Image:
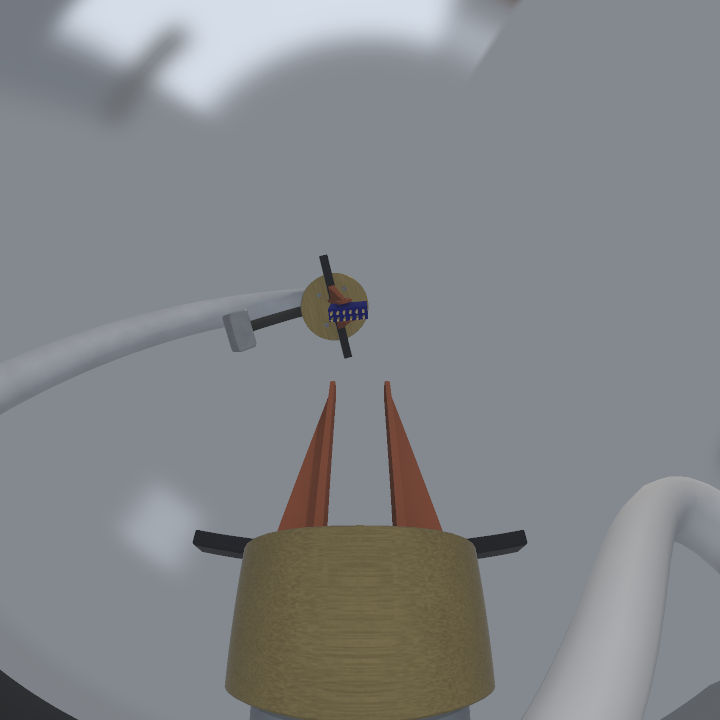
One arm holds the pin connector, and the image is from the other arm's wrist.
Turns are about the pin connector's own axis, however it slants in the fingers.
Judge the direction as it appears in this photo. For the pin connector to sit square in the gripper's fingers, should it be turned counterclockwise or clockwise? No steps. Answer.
Counterclockwise
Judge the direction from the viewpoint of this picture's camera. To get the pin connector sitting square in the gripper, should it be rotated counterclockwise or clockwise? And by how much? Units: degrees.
8.3° counterclockwise
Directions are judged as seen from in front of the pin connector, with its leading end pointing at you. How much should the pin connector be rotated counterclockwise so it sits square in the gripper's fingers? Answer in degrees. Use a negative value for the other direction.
8.3
